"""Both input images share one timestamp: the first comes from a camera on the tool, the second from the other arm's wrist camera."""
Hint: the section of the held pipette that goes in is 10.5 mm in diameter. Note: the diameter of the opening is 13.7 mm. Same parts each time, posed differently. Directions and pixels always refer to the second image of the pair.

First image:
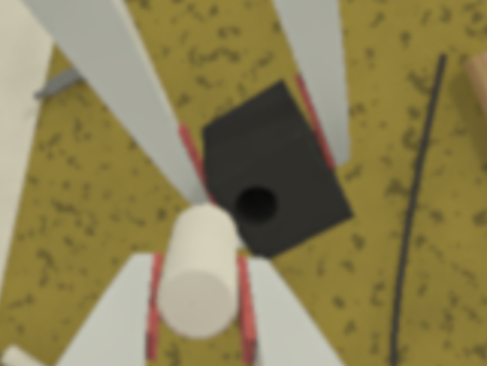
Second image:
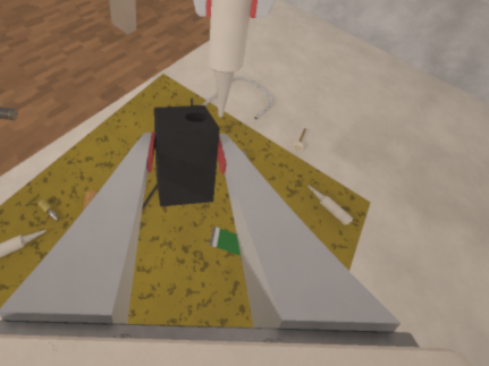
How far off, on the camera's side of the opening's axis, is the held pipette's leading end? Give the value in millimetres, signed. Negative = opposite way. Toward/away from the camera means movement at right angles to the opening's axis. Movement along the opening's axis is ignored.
6.8

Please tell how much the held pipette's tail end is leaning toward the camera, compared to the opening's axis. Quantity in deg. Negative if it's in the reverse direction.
12

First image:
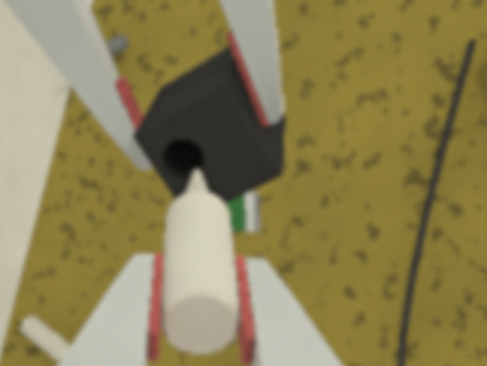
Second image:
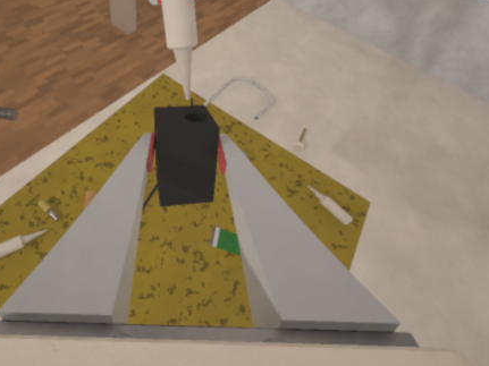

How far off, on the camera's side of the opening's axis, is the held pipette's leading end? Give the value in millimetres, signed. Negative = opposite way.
-2.0

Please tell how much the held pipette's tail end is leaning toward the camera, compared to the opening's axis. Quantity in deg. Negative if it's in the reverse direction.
-3

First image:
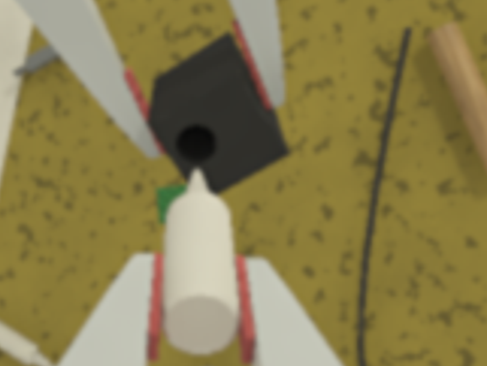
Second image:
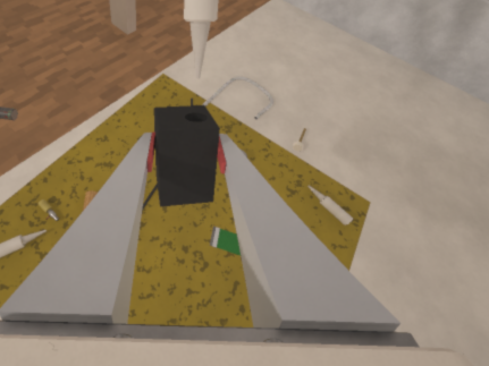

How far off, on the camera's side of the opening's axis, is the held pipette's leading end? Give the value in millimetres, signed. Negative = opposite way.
0.0

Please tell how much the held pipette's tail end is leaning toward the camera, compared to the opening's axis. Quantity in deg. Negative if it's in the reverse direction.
0

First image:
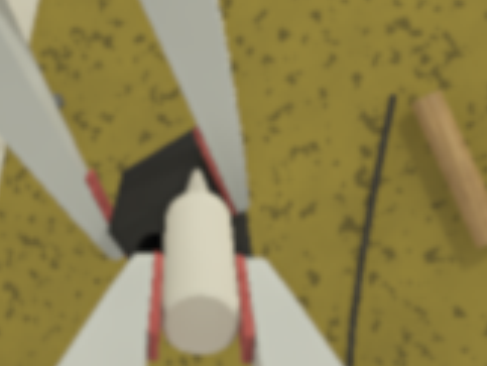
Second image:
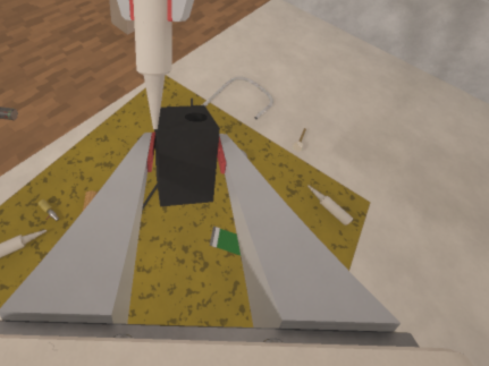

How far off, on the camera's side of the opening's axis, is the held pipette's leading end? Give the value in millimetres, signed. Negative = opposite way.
20.3

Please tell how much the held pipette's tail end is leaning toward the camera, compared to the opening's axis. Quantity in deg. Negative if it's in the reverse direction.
-2
